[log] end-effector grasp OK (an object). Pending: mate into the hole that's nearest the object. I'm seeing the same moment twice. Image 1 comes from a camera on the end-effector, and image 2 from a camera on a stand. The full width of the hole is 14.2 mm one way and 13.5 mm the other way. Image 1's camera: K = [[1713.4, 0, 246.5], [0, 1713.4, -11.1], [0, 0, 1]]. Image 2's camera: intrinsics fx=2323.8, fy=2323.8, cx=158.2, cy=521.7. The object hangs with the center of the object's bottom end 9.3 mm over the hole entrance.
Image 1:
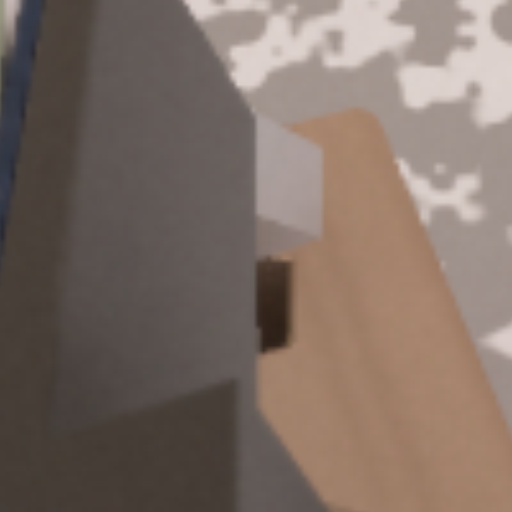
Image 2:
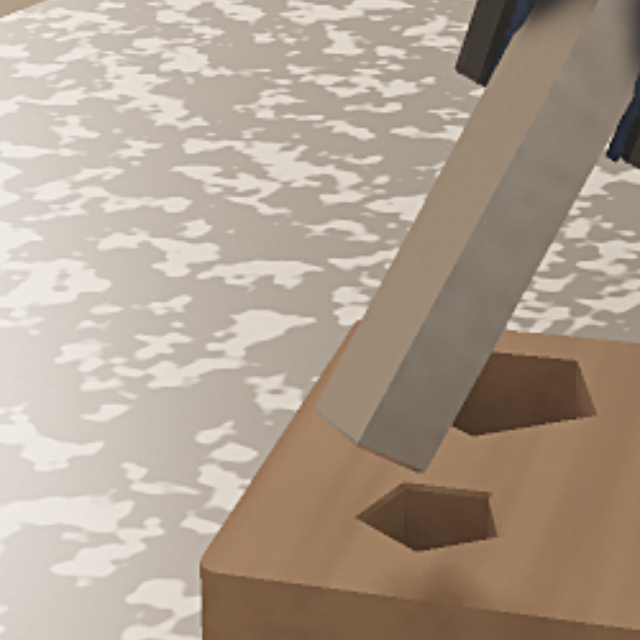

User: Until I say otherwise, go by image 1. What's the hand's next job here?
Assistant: Tilt the object's back end 19 degrees to the right and 24 degrees away from the viewer, pivoting on its lower end. Twist it 5 degrees anticlockwise, as seen from its back end. Shift the object 4.9 mm to the left and 4.7 mm toward the viewer. Then slide it straight in.
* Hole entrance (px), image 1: (222, 300)
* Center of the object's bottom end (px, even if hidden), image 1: (265, 194)
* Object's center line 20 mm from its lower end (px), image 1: (182, 160)
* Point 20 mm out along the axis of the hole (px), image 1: (206, 173)
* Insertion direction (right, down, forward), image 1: [0.06, 0.66, 0.75]
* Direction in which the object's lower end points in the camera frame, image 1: [0.34, 0.24, 0.91]
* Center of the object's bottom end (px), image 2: (372, 442)
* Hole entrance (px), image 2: (434, 515)
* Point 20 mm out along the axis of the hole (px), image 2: (439, 334)
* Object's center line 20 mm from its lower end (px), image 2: (469, 264)
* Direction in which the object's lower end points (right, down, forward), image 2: [-0.45, 0.86, 0.25]
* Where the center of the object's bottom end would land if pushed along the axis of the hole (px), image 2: (371, 525)
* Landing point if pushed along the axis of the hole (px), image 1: (270, 251)

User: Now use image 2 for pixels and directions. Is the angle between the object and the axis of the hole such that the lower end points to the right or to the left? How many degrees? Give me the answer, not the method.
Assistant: 27 degrees left

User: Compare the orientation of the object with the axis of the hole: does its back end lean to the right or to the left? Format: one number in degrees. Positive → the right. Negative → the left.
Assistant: +27
